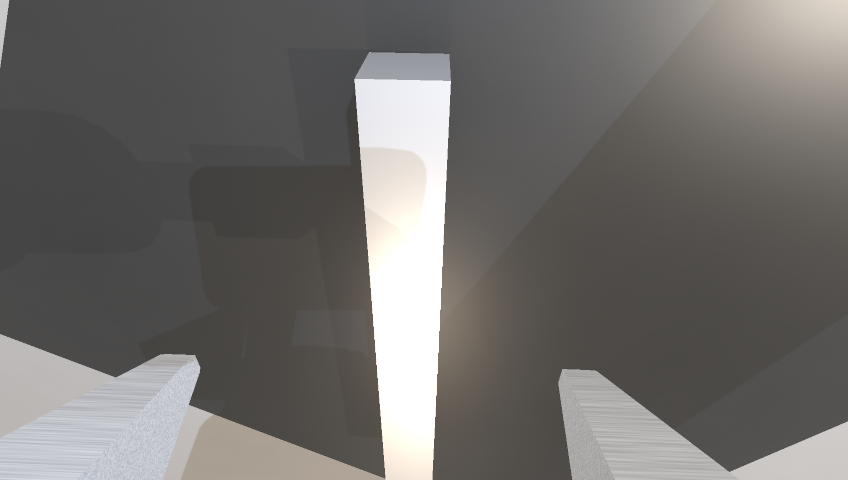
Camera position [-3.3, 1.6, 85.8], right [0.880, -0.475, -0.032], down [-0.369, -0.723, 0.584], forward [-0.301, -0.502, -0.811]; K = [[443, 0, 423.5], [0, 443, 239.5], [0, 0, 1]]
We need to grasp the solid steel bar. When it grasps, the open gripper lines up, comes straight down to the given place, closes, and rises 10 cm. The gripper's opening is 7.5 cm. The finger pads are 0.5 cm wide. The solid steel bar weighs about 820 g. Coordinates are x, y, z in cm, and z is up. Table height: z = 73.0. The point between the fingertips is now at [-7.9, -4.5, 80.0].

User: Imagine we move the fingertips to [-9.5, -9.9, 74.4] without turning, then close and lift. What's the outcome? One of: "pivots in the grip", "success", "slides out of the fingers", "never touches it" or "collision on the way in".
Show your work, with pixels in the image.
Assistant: Open fingertips: [336, 339] and [533, 346]
Their height above the table: 1.4 cm
Way in: clear.
The fingers overlap it by 1.1 cm from their tips.
Width at the pads: 2.1 cm
Once gripped, the pads press on it head-on.
Weight: about 820 g
Center of mass: [409, 328], 0.6 cm horizontally from the middle of where it's gripped
The pads can hold that.
Answer: success

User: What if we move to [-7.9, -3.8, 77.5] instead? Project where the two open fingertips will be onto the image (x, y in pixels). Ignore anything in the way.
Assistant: [221, 264] and [529, 275]

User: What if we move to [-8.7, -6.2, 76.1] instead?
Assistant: [276, 297] and [524, 306]

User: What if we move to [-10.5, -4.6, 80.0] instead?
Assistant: [119, 398] and [450, 411]

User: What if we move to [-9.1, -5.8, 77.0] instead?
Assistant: [248, 315] and [510, 325]

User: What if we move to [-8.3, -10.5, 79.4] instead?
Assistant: [348, 468] and [609, 479]

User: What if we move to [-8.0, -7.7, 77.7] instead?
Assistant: [311, 363] and [573, 373]

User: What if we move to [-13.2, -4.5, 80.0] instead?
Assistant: [39, 423] and [345, 436]
